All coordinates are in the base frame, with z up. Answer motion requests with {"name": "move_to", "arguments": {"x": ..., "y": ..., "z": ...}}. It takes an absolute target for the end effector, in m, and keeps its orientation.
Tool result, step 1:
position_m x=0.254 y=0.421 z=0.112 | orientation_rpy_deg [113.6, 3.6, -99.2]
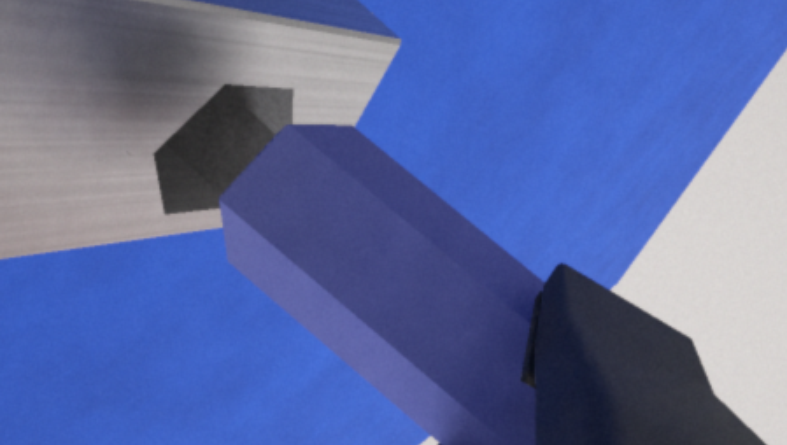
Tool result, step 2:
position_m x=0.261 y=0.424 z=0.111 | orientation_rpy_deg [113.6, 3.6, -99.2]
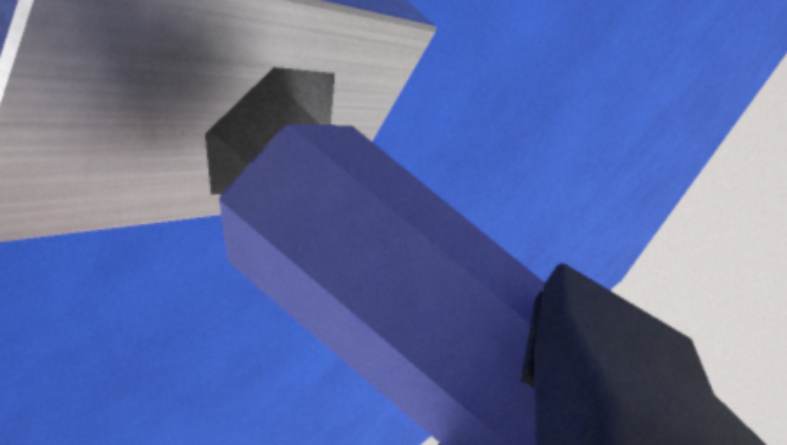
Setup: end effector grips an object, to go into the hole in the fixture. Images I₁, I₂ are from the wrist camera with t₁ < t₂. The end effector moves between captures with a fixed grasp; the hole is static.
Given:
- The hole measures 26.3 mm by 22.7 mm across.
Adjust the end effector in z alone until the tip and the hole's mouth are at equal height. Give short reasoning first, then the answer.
Now at x=0.261 y=0.424 z=0.111
Move by x=0.000 y=0.000 z=-0.011
x: 0.261 + 0.000 = 0.261
y: 0.424 + 0.000 = 0.424
z: 0.111 - 0.011 = 0.100
=> {"name": "move_to", "arguments": {"x": 0.261, "y": 0.424, "z": 0.100}}

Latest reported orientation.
[113.6, 3.6, -99.2]
